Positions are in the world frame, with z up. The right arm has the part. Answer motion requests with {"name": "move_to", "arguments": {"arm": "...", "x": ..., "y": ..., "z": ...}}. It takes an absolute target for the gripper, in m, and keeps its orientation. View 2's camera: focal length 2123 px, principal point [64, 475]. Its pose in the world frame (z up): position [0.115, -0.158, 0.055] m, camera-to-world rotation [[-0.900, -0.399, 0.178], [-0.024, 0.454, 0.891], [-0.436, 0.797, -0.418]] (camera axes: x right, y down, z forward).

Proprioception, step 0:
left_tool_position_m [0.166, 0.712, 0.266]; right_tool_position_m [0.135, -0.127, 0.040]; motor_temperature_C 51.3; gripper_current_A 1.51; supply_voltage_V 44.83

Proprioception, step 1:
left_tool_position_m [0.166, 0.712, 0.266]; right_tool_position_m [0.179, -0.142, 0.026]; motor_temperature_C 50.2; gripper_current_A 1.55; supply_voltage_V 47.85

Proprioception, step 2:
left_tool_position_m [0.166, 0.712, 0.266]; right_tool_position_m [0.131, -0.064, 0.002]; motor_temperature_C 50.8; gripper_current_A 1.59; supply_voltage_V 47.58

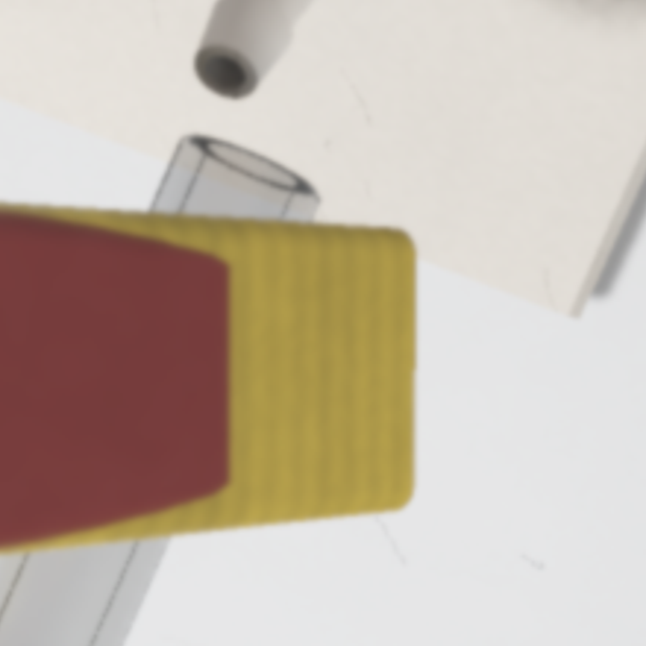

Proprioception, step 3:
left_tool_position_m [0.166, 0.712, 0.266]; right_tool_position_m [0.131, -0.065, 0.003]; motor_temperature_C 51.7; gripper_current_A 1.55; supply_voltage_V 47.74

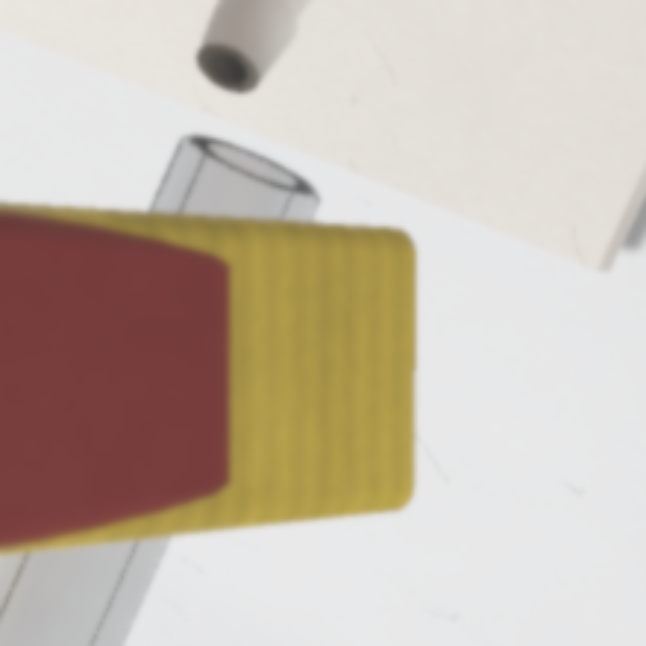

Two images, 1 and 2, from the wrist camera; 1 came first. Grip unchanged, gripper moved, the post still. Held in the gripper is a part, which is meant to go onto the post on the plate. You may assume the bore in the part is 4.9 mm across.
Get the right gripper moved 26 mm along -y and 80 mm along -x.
{"name": "move_to", "arguments": {"arm": "right", "x": 0.051, "y": -0.091, "z": 0.003}}
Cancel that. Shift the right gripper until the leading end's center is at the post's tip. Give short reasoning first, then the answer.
Now at [0.131, -0.065, 0.003]
Move by [0.003, -0.002, -0.004]
x: 0.131 + 0.003 = 0.134
y: -0.065 - 0.002 = -0.067
z: 0.003 - 0.004 = -0.001
Answer: {"name": "move_to", "arguments": {"arm": "right", "x": 0.134, "y": -0.067, "z": -0.001}}
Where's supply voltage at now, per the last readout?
47.74 V
